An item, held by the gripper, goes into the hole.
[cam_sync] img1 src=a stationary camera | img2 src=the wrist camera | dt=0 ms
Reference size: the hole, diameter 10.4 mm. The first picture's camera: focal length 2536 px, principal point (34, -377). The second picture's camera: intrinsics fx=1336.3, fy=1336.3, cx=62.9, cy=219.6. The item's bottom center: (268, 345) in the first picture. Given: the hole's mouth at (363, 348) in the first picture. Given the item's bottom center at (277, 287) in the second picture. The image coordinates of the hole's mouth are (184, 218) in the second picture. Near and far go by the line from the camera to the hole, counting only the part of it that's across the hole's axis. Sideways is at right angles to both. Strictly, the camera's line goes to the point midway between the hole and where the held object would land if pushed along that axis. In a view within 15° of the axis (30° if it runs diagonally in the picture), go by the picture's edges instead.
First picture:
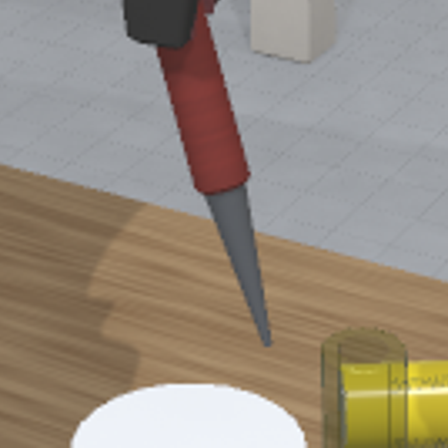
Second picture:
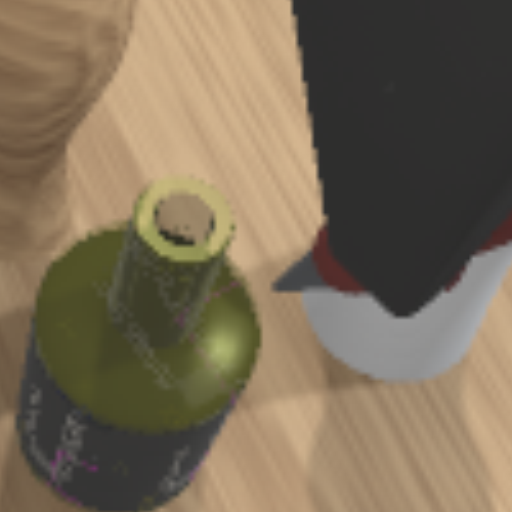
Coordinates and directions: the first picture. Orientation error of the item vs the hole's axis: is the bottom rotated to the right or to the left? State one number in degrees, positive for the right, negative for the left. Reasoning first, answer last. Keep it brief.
Bottom at (268, 345)
50 mm back along its center line: (201, 105)
If it were straight, that would be at (261, 115)
The difference has a component of 61.7 px to the left
At about 5.03 px/mm, that's 61.7 / 5.03 = 12.3 mm
Its rear end leans asin(12.3 / 50) = 14° that way, so its bottom points to the right
Final answer: 14

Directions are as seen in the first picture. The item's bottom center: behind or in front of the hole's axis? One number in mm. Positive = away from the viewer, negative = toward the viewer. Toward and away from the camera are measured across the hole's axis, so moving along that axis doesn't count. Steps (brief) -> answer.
The first picture: bottom at (268, 345), hole at (363, 348)
The second picture: bottom at (277, 287), hole at (184, 218)
Let g be the gap along the axis, d the offset away from the first picture's camera, and s the offset to the right in the first picture
s ≈ -19.2 mm
In the first picture it looks 0.3 mm out along the axis: 0.86 g + 0.5 d + 0.01 s = 0.3
In the second picture it looks -5.5 mm out along the axis: 0.52 g - 0.81 d + 0.29 s = -5.5
Solving: g = 0.5 mm, d = 0.2 mm
Final answer: 0.2

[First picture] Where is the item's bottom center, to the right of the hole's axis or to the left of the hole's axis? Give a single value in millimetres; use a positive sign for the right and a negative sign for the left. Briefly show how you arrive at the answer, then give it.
Bottom at (268, 345), hole at (363, 348)
Gap along the axis ≈ 0.4 mm
Pushed straight in, it lands at (268, 347)
Its miss has a component of 95.7 px to the left
Scale that way ≈ 5.0 px/mm
Offset = 95.7 / 5.0 = 19.1 mm
Final answer: -19.1

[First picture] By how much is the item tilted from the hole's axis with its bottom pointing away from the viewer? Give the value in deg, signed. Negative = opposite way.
-12
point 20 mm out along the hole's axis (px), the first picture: (362, 257)
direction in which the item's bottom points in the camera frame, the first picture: [0.27, 0.96, 0.01]
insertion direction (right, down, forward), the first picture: [0.05, 0.97, 0.25]
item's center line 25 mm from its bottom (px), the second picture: (330, 263)
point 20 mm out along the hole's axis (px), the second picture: (206, 155)
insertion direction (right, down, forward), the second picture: [-0.09, 0.49, 0.87]
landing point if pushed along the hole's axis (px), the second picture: (277, 288)

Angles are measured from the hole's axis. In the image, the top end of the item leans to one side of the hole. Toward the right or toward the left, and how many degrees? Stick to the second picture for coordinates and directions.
Toward the right, 11°

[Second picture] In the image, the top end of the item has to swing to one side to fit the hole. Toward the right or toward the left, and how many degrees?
Toward the left, 11°
